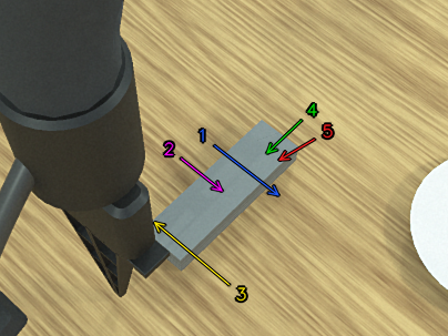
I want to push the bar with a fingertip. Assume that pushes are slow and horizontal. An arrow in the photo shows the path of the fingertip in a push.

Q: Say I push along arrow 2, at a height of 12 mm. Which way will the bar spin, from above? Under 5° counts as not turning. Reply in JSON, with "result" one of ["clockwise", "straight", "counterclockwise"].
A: {"result": "straight"}
